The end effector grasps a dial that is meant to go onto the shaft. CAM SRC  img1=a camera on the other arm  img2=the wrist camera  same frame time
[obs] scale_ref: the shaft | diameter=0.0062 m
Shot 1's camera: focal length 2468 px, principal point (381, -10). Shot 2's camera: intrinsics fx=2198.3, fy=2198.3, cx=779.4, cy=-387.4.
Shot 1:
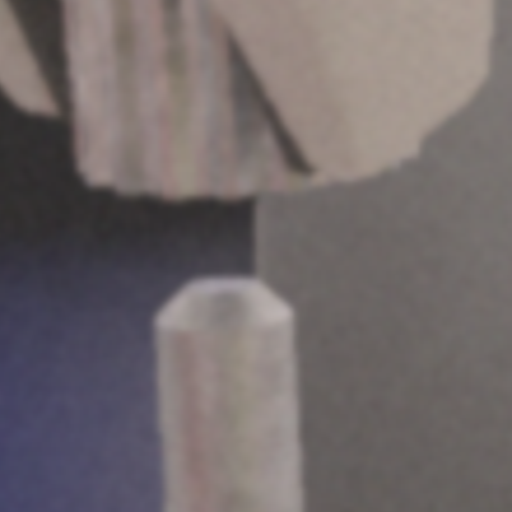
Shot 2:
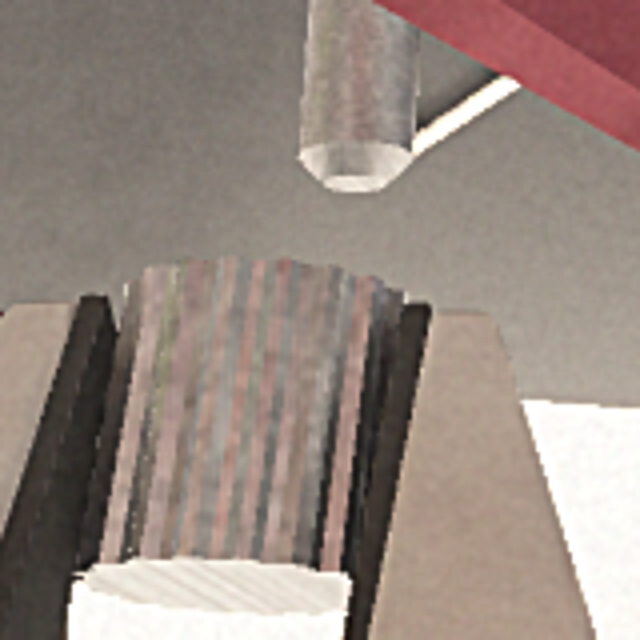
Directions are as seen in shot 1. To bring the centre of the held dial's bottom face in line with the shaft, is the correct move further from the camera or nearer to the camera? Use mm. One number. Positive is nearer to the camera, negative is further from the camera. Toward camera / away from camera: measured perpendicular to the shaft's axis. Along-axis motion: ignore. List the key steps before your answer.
Shot 1: leading end at (252, 155), shaft at (222, 285)
Shot 2: leading end at (273, 301), shaft at (355, 183)
Let g be the gap along the axis, d the offset away from shot 1's camera, and s the offset to the right in shot 1
s ≈ 1.7 mm
In shot 1 it looks 5.6 mm out along the axis: 0.98 g + 0.18 d = 5.6
In shot 2 it looks -3.9 mm across the axis (right is positive): 0.89 d - 0.46 s = -3.9
Solving: g = 6.4 mm, d = -3.5 mm
Final answer: -3.5

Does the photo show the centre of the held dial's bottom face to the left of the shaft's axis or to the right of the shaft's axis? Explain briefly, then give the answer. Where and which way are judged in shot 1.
Leading end at (252, 155), shaft at (222, 285)
Gap along the axis ≈ 6.3 mm
Pushed straight on, it lands at (260, 297)
Its miss has a component of 36.9 px to the right
Scale that way ≈ 22.34 px/mm
Offset = 36.9 / 22.34 = 1.7 mm
Final answer: right

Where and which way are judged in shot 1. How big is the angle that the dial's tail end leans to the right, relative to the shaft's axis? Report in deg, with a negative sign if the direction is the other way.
-1

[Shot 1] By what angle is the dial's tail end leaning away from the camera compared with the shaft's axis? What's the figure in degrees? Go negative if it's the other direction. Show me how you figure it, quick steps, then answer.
If it were straight, the dial would be seen about 83° from end-on
It's seen about 77° from end-on
Its tail end leans 83 - 77 = 6° nearer to the camera, so its leading end points further from the camera
Final answer: -6
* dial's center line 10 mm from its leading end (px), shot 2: (244, 501)
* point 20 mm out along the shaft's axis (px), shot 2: (331, 581)
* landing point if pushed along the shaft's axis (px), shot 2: (282, 181)

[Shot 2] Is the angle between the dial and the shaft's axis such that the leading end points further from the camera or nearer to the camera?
further

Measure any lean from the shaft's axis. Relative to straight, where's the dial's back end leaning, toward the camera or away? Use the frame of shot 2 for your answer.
It's leaning toward the camera.
